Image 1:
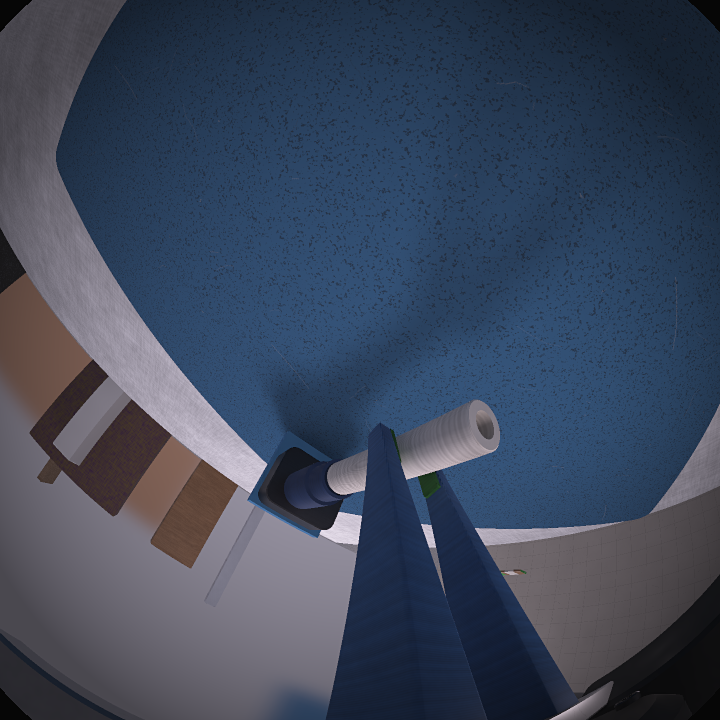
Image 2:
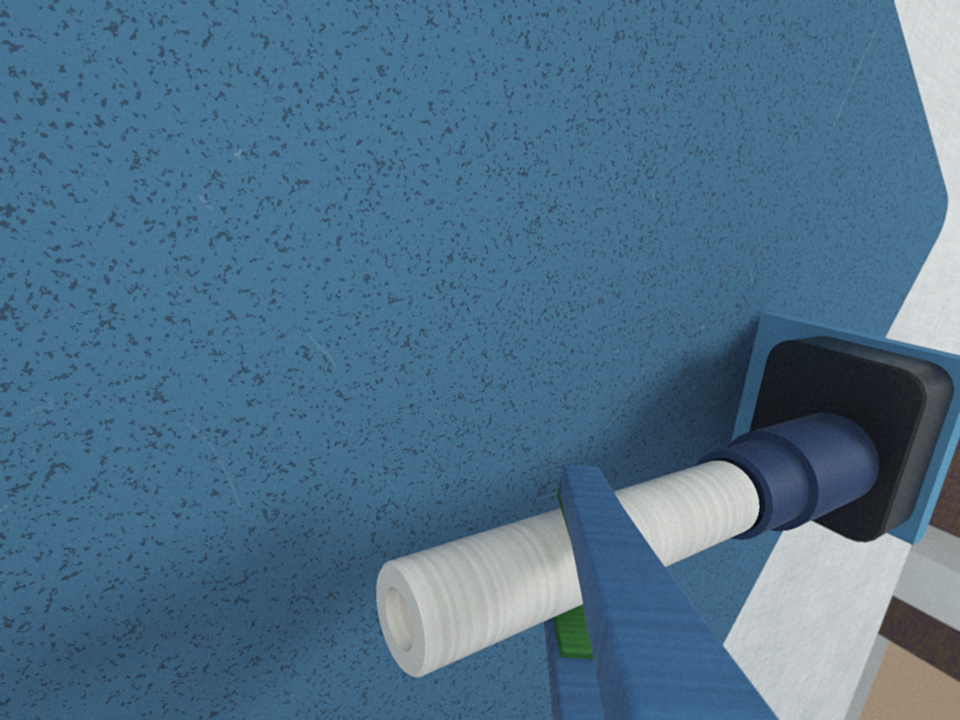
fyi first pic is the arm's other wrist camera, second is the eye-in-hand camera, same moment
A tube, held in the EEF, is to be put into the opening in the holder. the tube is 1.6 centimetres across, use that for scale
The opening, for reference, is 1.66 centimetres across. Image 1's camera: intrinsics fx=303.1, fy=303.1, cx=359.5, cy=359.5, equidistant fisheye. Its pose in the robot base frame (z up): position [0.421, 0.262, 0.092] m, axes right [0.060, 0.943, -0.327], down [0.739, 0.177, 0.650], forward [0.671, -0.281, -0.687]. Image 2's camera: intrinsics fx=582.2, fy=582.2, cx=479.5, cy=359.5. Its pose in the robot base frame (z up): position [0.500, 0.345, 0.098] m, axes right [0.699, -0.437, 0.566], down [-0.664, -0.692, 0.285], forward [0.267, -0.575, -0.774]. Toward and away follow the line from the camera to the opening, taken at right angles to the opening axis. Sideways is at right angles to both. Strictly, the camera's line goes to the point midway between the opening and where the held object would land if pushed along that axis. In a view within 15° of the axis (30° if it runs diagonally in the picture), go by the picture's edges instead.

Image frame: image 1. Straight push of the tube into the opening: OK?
Yes. It's lined up and straight, so guide it straight in.
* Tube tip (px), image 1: [342, 478]
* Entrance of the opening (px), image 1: [340, 478]
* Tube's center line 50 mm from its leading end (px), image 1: [414, 453]
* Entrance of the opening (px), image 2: [729, 494]
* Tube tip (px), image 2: [723, 496]
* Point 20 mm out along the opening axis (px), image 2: [672, 516]
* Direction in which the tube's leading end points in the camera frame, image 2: [0.82, -0.08, 0.57]
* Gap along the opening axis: 2 mm
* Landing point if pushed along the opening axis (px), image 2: [729, 494]
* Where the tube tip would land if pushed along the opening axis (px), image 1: [340, 478]
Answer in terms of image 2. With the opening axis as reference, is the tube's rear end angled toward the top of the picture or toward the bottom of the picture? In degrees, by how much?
0°
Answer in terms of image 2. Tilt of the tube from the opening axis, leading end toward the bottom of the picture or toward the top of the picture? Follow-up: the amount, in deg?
0°
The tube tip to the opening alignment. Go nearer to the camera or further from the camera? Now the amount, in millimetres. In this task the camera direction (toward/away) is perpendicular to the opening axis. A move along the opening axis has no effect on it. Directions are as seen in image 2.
0 mm
